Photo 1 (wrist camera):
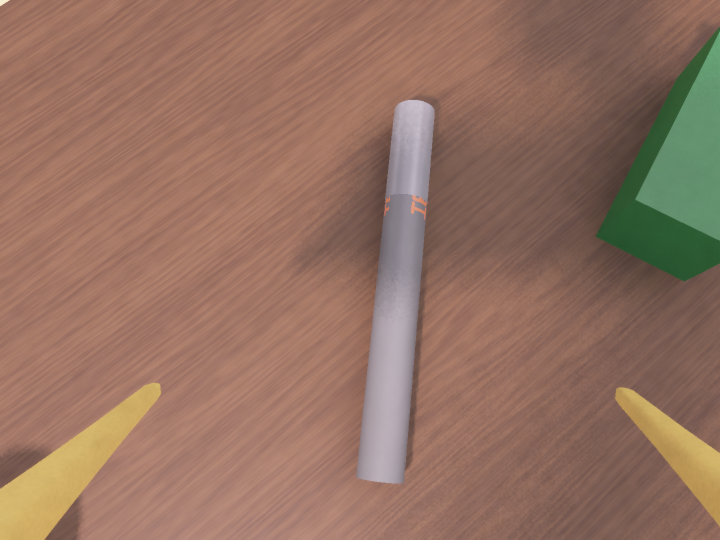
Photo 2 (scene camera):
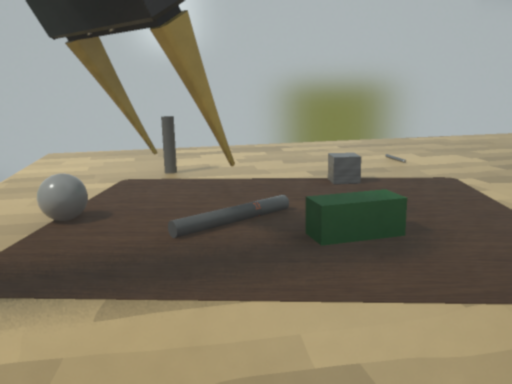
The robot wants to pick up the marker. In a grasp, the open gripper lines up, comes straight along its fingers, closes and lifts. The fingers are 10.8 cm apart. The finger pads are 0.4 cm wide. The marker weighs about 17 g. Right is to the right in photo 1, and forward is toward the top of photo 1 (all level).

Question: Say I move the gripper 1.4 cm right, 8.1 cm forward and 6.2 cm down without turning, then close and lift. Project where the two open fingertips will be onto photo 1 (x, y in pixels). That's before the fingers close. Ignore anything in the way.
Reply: (277, 189) and (558, 188)

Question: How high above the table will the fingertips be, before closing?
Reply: 0.8 cm

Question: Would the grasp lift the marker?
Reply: Yes

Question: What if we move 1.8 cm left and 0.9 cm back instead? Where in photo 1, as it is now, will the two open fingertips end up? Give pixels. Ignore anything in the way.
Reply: (83, 429) and (542, 435)

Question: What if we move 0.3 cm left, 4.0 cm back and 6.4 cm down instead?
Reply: (214, 526) and (543, 532)

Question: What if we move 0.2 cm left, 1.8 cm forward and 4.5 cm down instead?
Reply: (213, 345) and (545, 347)
